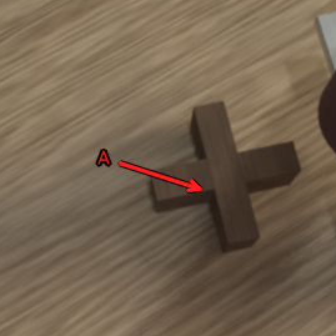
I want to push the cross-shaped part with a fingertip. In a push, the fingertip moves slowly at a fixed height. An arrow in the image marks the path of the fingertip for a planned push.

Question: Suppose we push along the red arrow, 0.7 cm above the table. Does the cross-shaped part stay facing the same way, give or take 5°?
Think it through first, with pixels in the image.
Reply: The push goes from (120, 163) to (199, 188).
In the image, it goes mostly right.
The center of mass is at (222, 178). Projected to the push's height, it's at (221, 182).
The push's line passes below the center of mass.
Pushing right, below the center of mass, turns it counterclockwise.
Answer: No
